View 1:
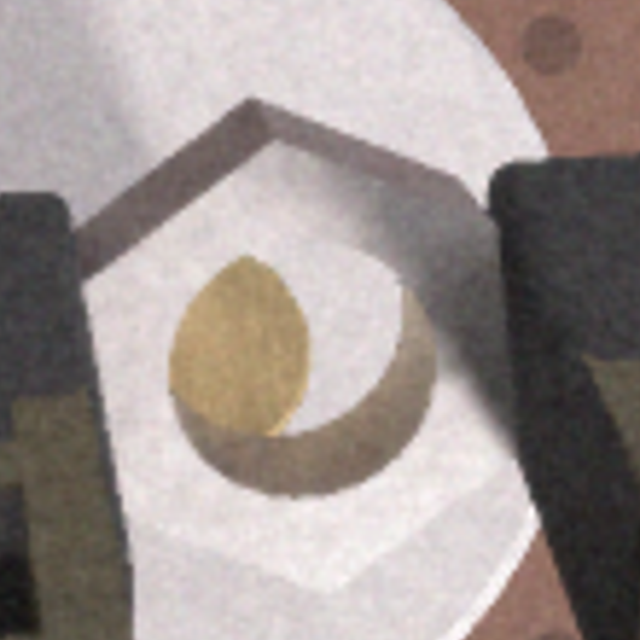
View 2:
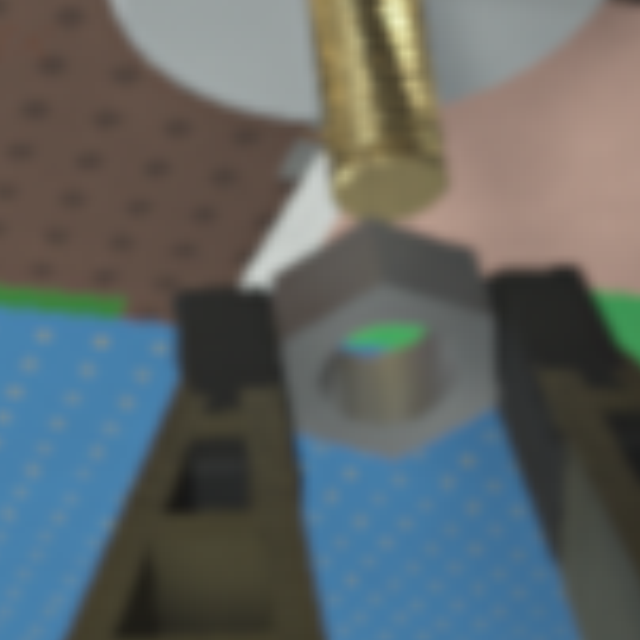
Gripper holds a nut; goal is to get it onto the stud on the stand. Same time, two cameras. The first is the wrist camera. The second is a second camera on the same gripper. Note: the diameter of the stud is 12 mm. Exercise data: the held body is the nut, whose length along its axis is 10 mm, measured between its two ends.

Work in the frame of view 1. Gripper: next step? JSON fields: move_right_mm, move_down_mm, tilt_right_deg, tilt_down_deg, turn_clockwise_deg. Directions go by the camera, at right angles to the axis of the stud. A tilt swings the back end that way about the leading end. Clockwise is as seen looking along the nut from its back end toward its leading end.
{"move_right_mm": -2.5, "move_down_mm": 1.3, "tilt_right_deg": -1, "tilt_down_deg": -19, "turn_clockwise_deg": 0}
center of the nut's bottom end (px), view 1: (275, 313)
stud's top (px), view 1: (202, 353)
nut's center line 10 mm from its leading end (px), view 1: (302, 369)
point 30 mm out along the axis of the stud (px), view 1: (265, 315)
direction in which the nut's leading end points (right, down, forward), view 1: [-0.01, -0.27, 0.96]
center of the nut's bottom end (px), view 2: (375, 304)
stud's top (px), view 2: (389, 192)
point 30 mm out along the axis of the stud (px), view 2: (425, 466)
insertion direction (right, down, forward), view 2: [-0.04, -0.87, 0.49]
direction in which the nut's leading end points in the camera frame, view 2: [-0.03, -0.67, 0.74]
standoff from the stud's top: 12.1 mm
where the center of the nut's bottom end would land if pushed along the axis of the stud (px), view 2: (362, 200)
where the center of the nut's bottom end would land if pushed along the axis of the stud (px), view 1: (249, 328)
